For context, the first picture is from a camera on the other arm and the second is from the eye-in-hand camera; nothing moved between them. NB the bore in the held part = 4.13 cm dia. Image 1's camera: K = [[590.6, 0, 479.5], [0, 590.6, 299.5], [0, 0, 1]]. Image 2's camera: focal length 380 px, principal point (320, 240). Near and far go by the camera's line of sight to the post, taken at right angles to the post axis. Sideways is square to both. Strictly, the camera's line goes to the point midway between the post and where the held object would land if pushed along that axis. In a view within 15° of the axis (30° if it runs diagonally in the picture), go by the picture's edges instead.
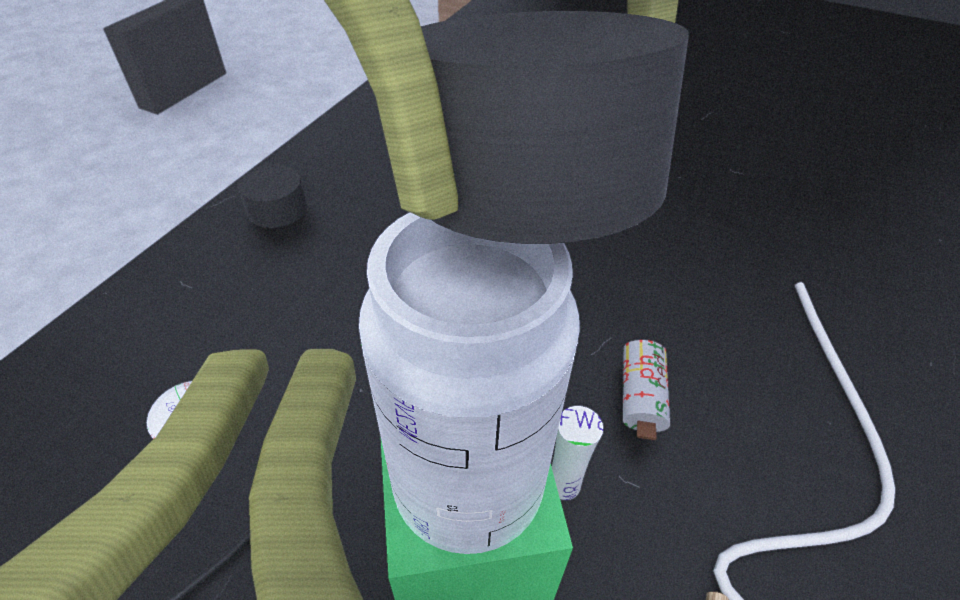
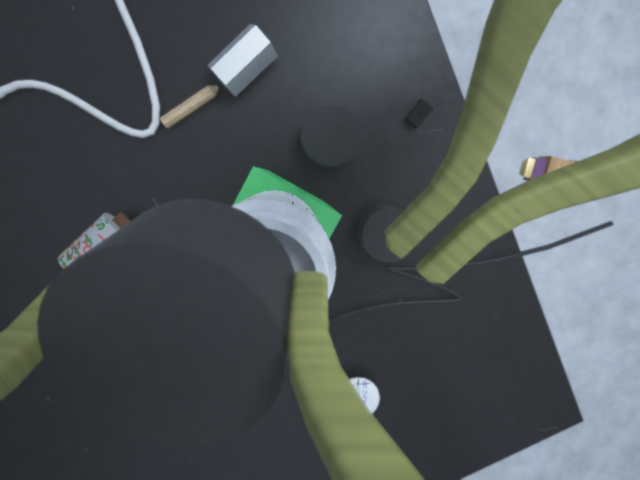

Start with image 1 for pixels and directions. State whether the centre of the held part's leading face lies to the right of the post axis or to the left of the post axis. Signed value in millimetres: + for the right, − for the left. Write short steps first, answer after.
Leading end at (536, 185), post at (470, 259)
Gap along the axis ≈ 14.4 mm
Pushed straight on, it lands at (530, 244)
Its miss has a component of 58.9 px to the right
Scale that way ≈ 5.06 px/mm
Offset = 58.9 / 5.06 = 11.6 mm
So: 11.6

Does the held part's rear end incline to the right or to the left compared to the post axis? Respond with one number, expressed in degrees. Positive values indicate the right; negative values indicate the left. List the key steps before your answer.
Leading end at (536, 185)
20 mm back along its center line: (537, 70)
If it were straight, that would be at (547, 81)
The difference has a component of 9.2 px to the left
At about 6.24 px/mm, that's 9.2 / 6.24 = 1.5 mm
Its rear end leans asin(1.5 / 20) = 4° that way, so its leading end points to the right
So: -4

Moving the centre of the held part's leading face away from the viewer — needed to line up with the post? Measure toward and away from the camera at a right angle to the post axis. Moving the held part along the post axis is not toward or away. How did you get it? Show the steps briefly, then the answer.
Image 1: leading end at (536, 185), post at (470, 259)
Image 2: leading end at (205, 287), post at (261, 284)
Let g be the gap along the axis, d the offset away from image 1's camera, and s the offset to the right in image 1
s ≈ 11.6 mm
In image 1 it looks 13.7 mm out along the axis: 0.72 g + 0.69 d - 0.05 s = 13.7
In image 2 it looks 4.1 mm out along the axis: 0.29 g + 0.86 d - 0.42 s = 4.1
Solving: g = 14.5 mm, d = 5.5 mm
So: No

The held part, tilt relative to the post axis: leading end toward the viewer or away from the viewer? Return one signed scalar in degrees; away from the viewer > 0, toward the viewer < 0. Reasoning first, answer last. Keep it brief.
If it were straight, the held part would be seen about 54° from end-on
It's seen about 67° from end-on
Its rear end leans 67 - 54 = 13° away from the viewer, so its leading end points toward the viewer
So: -13
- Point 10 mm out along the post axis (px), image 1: (470, 220)
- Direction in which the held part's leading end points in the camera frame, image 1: [0.04, 0.83, 0.55]
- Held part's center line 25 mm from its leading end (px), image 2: (164, 354)
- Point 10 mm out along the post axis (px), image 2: (258, 294)
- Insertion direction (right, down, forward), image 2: [-0.08, -0.16, 0.98]
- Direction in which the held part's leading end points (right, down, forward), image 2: [0.03, -0.38, 0.92]
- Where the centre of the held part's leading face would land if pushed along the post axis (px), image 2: (216, 272)

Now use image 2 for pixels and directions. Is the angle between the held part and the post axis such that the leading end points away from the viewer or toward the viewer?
Toward

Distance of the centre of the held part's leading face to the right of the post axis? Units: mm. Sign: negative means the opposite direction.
-12.6
